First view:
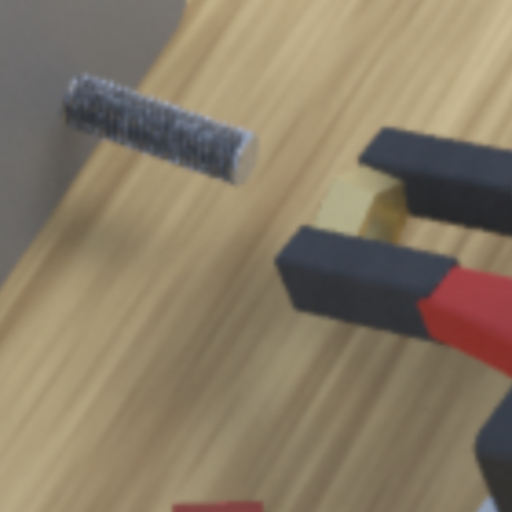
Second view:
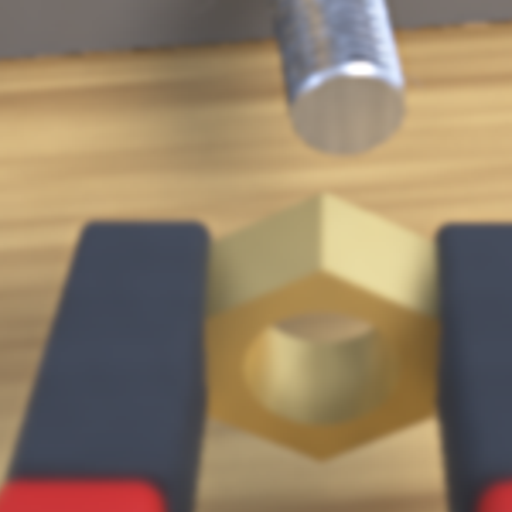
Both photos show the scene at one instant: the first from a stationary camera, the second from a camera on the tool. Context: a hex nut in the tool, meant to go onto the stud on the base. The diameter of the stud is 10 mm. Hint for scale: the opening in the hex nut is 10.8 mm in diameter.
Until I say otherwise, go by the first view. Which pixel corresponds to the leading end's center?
(338, 214)
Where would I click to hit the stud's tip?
(247, 160)
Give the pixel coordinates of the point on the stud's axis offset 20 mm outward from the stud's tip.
(351, 197)
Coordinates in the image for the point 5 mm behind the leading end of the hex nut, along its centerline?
(363, 224)
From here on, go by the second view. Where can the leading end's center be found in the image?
(322, 288)
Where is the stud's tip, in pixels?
(349, 114)
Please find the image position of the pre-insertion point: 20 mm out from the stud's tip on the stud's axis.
(385, 288)
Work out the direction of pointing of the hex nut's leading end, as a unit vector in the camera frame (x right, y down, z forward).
[0.00, -0.60, 0.80]
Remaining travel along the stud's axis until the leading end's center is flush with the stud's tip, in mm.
19.8 mm
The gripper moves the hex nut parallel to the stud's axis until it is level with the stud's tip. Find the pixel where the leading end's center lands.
(293, 114)
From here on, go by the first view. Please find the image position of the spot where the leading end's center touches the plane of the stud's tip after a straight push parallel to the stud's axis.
(235, 178)
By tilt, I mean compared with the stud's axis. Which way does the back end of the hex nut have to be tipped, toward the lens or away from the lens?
Away from the lens
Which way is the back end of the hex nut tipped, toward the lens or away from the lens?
Toward the lens
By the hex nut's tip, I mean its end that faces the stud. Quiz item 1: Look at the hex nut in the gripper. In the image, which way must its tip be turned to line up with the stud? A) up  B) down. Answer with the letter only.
B
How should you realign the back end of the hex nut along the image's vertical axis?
Tilt it up
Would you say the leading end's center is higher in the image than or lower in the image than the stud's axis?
lower
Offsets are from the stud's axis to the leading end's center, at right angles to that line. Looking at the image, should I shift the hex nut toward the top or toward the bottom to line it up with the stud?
Shift it toward the top of the image.
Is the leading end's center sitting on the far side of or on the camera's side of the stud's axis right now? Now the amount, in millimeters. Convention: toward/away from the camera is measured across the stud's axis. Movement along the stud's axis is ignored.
3.1 mm to the camera's side
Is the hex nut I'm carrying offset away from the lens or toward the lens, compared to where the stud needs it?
It's offset toward the lens.
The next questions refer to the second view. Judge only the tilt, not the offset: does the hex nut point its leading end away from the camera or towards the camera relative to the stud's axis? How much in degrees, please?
6° away
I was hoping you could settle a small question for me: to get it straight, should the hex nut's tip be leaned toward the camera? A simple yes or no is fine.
Yes
